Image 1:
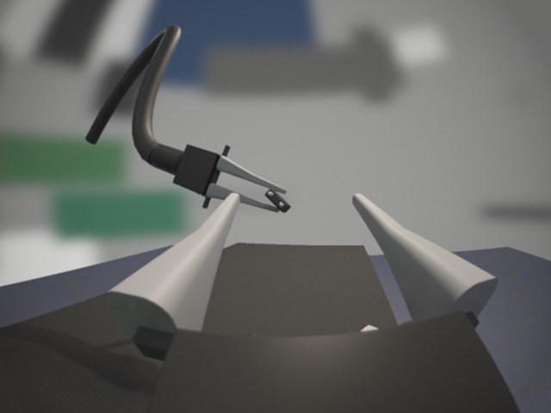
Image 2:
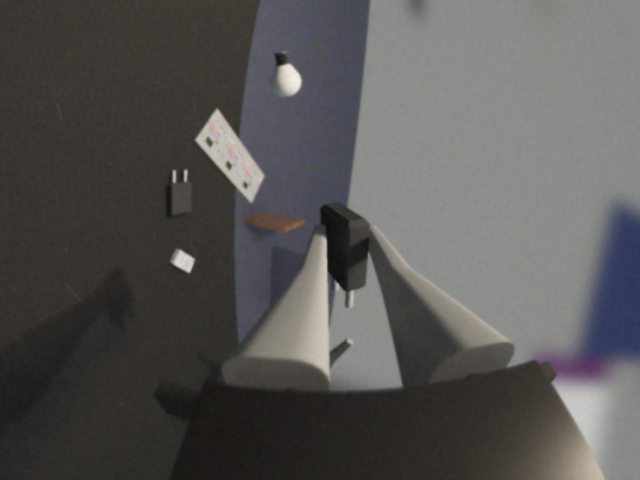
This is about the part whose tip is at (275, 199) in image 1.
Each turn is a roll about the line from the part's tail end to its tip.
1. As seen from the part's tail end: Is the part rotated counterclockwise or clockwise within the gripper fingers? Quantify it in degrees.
counterclockwise, 23 degrees
